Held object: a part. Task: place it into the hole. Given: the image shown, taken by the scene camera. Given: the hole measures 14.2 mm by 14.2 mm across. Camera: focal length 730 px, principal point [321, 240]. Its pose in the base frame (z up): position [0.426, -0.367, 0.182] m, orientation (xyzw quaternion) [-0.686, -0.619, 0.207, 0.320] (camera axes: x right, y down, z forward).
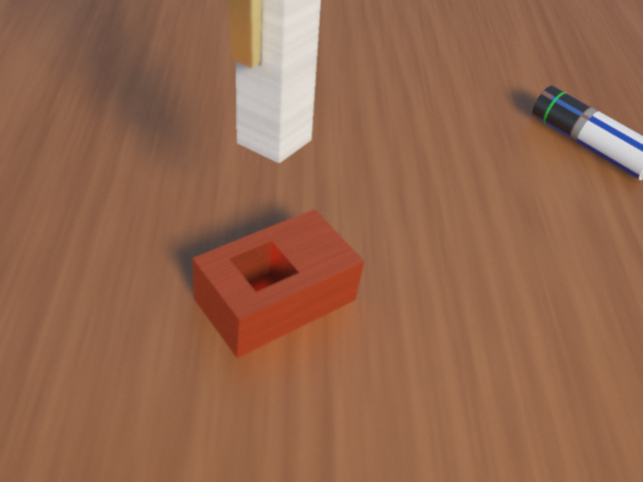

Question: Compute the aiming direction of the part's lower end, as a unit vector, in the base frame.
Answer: [0.08, 0.03, -1.00]

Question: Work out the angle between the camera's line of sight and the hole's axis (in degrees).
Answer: 42.4

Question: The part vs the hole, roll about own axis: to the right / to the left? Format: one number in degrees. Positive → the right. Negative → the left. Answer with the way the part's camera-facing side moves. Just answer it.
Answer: 18.9

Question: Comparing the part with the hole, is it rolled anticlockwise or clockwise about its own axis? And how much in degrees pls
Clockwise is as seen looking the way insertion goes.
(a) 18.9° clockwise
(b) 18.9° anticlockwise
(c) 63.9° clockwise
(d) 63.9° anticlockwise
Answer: b

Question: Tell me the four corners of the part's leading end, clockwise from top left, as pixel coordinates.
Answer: [237, 142], [270, 121], [311, 139], [279, 162]

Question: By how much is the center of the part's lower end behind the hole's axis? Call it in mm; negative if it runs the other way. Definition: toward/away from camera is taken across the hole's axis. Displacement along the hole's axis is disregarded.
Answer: 0.1

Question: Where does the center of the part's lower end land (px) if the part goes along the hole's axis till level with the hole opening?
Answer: [264, 265]

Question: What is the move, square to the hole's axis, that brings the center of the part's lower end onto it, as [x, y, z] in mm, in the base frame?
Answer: [0.1, 0.0, 0.0]

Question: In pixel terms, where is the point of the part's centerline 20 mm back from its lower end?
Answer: [276, 64]

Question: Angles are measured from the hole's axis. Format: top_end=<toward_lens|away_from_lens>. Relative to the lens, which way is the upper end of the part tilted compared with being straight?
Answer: top_end=away_from_lens

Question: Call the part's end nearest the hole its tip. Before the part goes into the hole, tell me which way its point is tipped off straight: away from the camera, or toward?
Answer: Toward

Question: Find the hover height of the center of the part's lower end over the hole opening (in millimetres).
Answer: 43.7

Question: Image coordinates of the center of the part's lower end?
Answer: [274, 141]

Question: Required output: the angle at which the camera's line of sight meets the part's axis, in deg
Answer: 56.4

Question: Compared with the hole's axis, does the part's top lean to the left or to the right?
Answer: Left

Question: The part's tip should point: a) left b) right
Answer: a

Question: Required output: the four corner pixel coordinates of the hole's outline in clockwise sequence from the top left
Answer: [229, 258], [271, 240], [299, 272], [256, 292]
